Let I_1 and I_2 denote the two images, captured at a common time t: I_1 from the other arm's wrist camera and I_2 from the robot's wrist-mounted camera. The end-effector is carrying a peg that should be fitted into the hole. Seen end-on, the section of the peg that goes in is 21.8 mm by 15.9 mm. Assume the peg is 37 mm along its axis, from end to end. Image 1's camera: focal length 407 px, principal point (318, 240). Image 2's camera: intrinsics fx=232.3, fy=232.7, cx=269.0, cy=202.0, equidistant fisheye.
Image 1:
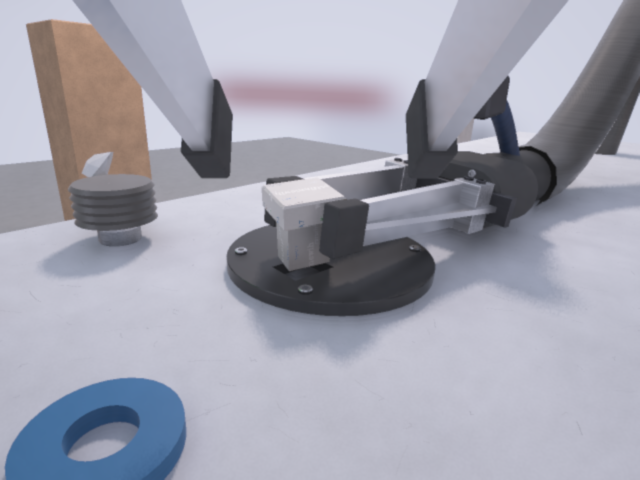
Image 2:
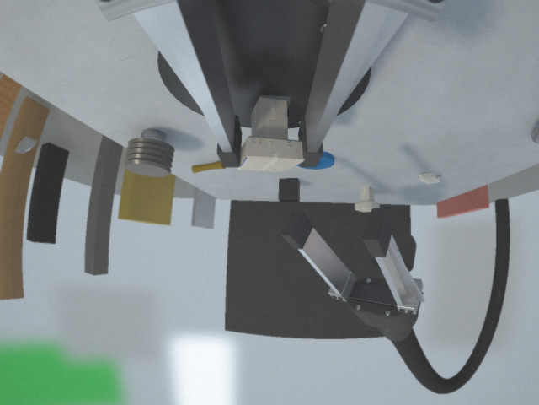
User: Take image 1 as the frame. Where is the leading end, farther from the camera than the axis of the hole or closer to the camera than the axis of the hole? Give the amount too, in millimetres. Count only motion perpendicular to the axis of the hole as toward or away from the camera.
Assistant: farther, 5.0 mm

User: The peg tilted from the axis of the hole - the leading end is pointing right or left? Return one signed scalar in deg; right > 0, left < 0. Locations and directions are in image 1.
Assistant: 2.1

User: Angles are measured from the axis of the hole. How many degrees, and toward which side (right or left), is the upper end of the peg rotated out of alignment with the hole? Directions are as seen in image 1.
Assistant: 2.1° to the left

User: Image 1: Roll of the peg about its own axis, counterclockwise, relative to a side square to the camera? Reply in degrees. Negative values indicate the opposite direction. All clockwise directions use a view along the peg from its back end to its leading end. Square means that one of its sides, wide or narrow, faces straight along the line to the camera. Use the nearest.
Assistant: 22.5

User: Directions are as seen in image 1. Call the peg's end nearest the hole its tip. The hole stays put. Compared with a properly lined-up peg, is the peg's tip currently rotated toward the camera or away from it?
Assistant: The tip is rotated 6.3° away from the camera.

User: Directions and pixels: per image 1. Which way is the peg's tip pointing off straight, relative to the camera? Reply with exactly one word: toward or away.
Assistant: away

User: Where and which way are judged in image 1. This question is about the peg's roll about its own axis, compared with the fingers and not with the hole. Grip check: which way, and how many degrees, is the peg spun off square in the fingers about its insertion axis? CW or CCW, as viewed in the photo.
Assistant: CW 16.3°

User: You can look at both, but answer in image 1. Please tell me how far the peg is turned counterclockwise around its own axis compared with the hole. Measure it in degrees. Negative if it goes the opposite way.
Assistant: -16.5

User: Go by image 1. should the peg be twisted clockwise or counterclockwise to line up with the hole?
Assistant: counterclockwise
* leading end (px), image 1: (303, 258)
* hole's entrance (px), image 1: (303, 267)
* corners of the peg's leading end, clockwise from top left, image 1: (278, 256), (316, 247), (329, 261), (289, 271)
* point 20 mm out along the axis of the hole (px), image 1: (304, 229)
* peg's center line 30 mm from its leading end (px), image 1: (302, 204)
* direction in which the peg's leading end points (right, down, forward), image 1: [0.00, 0.89, 0.46]
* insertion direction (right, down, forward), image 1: [-0.04, 0.93, 0.36]
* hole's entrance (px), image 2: (274, 107)
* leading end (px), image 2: (268, 107)
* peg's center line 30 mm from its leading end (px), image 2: (268, 154)
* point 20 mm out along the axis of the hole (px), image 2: (273, 135)
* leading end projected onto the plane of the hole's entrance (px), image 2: (268, 104)
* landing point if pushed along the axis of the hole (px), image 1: (303, 262)
